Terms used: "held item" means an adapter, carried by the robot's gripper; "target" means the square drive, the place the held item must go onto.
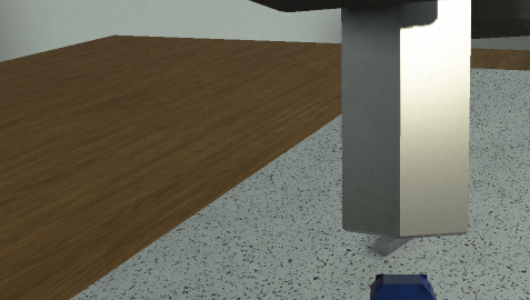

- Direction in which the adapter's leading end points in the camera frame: [0.00, 1.00, 0.08]
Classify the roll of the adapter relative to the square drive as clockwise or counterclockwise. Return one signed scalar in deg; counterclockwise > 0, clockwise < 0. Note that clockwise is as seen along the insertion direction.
-8.9
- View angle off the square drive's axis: 76.0°
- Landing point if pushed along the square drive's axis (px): [407, 277]
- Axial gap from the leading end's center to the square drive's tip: 5.1 mm
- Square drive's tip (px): [402, 279]
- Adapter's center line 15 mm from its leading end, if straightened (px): [408, 75]
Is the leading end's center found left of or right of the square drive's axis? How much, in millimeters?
0.5 mm right
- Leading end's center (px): [407, 227]
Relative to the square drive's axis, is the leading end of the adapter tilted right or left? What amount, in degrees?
0.0°
